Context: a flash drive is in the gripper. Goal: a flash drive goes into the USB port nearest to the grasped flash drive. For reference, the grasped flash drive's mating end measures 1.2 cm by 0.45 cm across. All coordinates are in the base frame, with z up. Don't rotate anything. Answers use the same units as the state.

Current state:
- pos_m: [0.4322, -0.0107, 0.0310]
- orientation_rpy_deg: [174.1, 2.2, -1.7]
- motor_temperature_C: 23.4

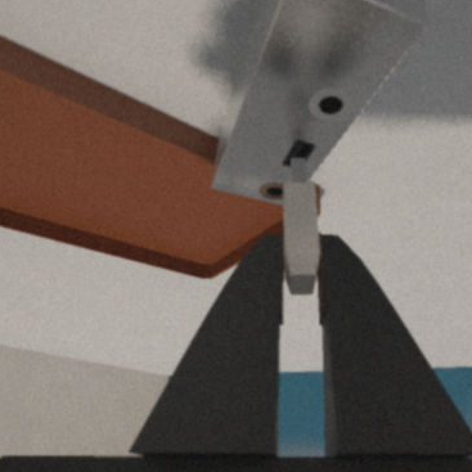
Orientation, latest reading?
[174.1, 2.2, -1.7]
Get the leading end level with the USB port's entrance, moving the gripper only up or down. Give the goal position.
[0.4322, -0.0107, 0.0243]
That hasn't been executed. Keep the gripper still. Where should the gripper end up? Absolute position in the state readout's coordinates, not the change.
[0.4322, -0.0107, 0.0310]
